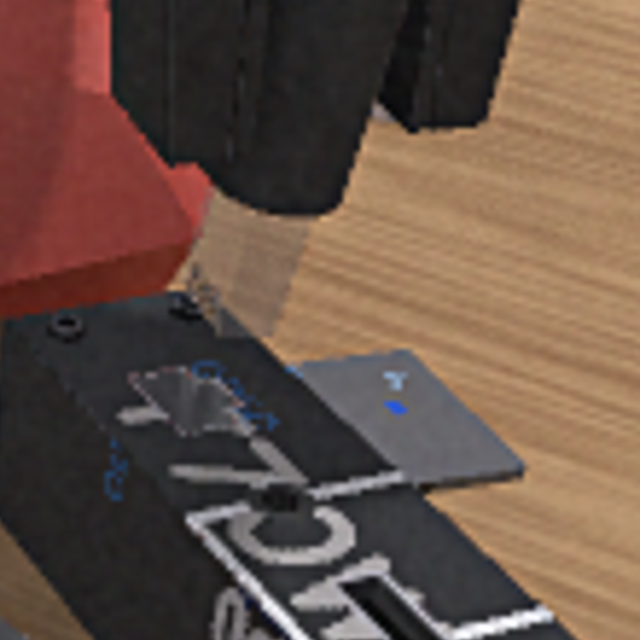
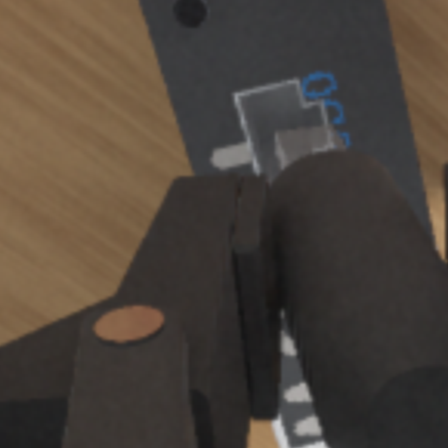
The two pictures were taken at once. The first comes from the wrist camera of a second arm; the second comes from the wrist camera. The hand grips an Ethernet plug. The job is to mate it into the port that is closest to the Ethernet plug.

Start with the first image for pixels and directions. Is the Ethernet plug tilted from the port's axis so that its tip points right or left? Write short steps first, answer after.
Tip at (225, 311)
30 mm back along its center line: (308, 37)
If it were straight, that would be at (281, 37)
The difference has a component of 26.8 px right
At about 10.1 px/mm, that's 26.8 / 10.1 = 2.7 mm
Its tail end leans asin(2.7 / 30) = 5° that way, so its tip points left
So: Left

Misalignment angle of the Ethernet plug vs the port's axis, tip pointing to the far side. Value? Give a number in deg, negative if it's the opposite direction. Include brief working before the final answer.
Tip at (225, 311)
30 mm back along its center line: (308, 37)
If it were straight, that would be at (281, 37)
The difference has a component of 5.2 px to the far side
At about 3.79 px/mm, that's 5.2 / 3.79 = 1.4 mm
Its tail end leans asin(1.4 / 30) = 3° that way, so its tip points to the near side
So: -3

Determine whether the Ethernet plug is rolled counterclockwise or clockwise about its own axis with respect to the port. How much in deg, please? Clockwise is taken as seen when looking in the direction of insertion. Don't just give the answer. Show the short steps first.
Across its tip, its midline runs from (189, 310) to (261, 312)
Matched to the port, that would run from (192, 313) to (258, 309)
So it's rolled about 9° clockwise
So: Clockwise, 9°

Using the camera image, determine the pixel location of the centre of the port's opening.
(183, 400)

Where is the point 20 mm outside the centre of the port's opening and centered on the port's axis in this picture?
(215, 236)

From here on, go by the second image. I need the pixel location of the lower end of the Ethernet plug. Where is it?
(307, 174)

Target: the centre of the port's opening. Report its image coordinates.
(279, 135)

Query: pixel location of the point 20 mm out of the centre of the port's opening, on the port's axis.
(288, 200)

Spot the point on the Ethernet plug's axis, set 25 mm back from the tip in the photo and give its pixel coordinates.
(351, 271)

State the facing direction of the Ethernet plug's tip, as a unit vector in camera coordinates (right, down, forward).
[-0.25, -0.43, 0.87]

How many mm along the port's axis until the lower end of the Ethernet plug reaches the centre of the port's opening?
11.4 mm

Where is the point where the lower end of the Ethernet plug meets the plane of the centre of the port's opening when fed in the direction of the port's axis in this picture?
(301, 139)

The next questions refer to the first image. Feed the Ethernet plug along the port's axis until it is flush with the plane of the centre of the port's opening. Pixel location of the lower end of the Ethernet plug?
(207, 402)
